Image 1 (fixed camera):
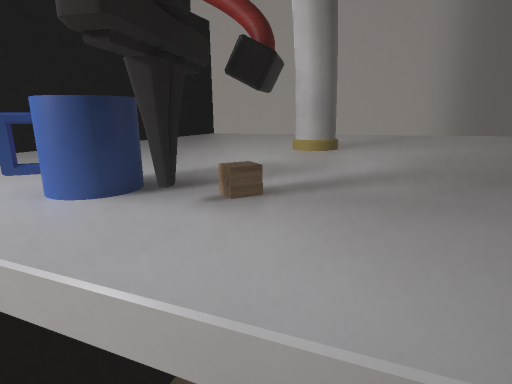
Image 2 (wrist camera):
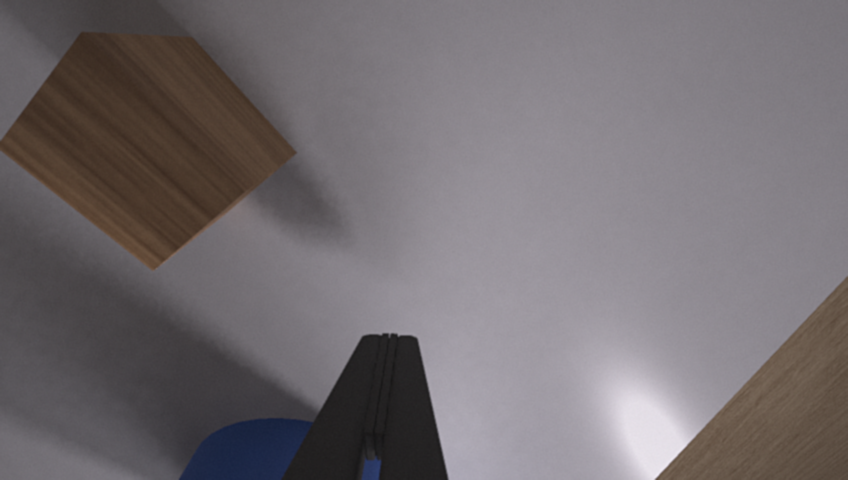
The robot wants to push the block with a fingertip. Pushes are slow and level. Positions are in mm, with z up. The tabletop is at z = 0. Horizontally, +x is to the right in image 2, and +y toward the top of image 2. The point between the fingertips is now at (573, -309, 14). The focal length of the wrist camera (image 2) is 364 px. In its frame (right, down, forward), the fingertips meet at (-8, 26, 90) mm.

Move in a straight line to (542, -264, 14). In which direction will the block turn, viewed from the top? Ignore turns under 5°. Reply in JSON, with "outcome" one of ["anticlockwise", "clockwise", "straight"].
{"outcome": "anticlockwise"}
